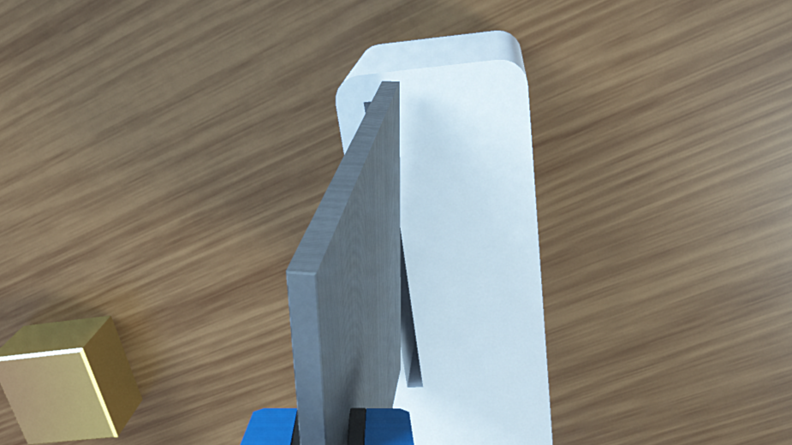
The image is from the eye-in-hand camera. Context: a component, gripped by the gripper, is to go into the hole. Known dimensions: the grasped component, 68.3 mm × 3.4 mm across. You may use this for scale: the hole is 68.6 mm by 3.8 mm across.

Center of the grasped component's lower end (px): (392, 238)
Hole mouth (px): (395, 255)
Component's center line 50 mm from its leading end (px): (348, 391)
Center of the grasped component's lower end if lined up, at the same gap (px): (394, 260)
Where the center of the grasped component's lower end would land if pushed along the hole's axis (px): (393, 233)
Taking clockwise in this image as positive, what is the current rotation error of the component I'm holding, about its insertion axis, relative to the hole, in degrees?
+7.8°
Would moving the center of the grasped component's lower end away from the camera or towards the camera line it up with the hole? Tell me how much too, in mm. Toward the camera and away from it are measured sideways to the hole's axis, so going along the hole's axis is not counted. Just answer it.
Away, 5.0 mm
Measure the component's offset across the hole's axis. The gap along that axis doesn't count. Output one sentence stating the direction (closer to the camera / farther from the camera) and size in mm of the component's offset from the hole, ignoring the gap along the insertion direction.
The component is 5.0 mm closer to the camera.
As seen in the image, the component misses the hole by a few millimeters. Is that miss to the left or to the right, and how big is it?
To the left, 1.6 mm
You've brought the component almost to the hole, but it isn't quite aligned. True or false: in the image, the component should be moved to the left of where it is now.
False
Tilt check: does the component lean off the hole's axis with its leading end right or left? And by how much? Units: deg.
Right, 0.6 degrees
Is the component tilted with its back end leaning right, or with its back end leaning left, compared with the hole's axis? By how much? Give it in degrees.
Left, 0.6 degrees
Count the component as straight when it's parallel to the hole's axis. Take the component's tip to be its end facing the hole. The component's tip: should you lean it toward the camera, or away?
away
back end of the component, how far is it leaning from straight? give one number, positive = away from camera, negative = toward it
+3.9°
